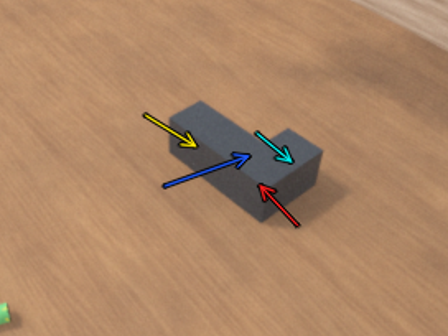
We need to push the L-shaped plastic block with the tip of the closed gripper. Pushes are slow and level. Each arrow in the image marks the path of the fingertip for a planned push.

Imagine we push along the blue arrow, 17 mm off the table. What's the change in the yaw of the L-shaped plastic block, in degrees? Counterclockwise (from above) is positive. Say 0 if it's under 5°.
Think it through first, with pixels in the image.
The push goes from (164, 186) to (248, 156).
In the image, it goes mostly right.
The center of mass is at (241, 159).
The push's line passes through the center of mass.
Pushing right, through the center of mass, slides it with almost no turn.
Answer: 0
